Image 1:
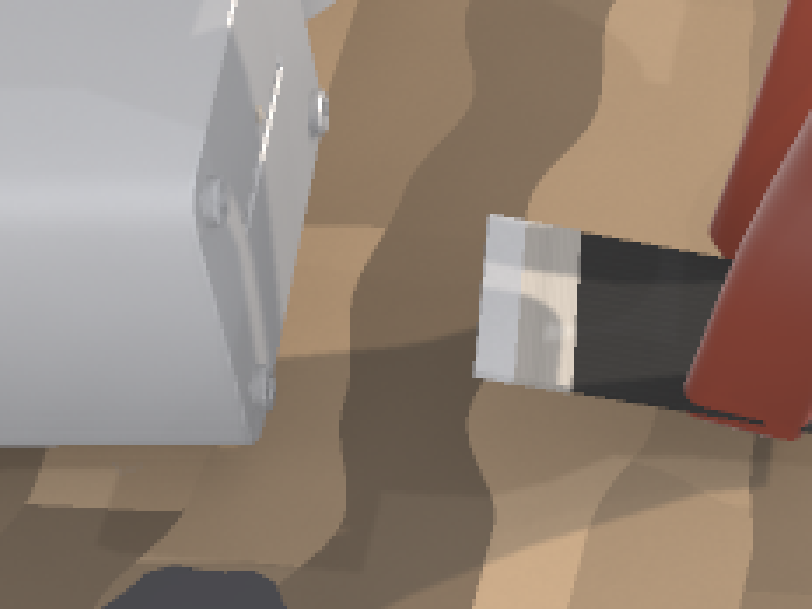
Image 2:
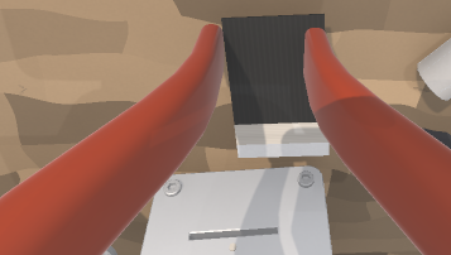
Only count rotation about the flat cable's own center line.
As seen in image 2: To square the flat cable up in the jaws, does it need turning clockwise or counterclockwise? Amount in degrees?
6° counterclockwise
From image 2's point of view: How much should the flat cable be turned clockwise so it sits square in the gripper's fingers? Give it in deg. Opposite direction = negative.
-6
